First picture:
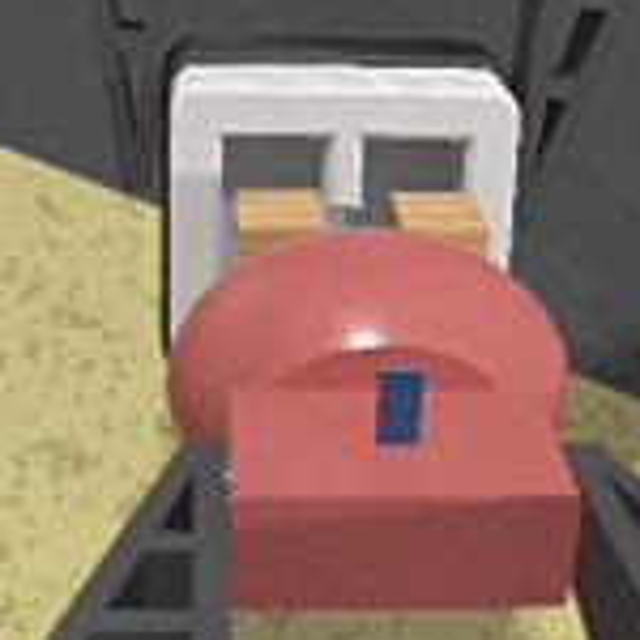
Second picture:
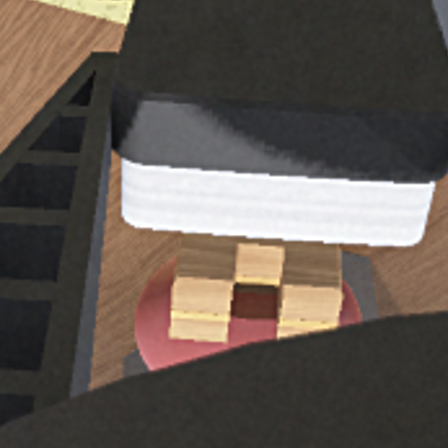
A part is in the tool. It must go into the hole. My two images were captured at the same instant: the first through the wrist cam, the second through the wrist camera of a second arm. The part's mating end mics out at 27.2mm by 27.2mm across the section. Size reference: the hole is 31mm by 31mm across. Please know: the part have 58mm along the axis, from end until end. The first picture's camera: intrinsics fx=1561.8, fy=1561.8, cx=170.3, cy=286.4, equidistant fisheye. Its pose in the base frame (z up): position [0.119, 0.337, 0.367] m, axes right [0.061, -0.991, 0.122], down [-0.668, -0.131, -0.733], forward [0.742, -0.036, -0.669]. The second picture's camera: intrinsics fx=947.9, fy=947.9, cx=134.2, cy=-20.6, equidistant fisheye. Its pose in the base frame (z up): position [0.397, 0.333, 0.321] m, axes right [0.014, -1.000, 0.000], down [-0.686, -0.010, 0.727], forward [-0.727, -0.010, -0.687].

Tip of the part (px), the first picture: (348, 296)
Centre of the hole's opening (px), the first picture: (341, 256)
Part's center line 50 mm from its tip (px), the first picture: (395, 508)
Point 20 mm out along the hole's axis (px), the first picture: (356, 317)
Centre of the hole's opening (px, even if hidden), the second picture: (274, 148)
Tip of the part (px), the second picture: (261, 230)
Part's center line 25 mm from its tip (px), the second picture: (247, 329)
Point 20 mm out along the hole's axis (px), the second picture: (263, 241)
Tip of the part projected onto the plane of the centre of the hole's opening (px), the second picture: (270, 153)
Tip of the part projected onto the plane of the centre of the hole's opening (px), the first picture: (336, 247)
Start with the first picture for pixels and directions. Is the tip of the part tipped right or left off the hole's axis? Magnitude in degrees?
0°
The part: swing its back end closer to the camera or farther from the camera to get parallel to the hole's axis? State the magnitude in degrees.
0°
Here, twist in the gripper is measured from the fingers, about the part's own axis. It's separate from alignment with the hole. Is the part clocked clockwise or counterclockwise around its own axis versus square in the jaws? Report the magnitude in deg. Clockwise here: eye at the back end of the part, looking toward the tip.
0°
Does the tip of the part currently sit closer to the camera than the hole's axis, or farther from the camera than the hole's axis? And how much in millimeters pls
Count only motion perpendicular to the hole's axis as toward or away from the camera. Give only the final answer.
Closer, 1.3 mm
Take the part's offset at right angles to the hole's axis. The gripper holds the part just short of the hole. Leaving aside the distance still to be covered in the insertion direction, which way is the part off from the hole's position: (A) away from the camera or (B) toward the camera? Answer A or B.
B
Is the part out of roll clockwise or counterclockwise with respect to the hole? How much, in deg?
0°
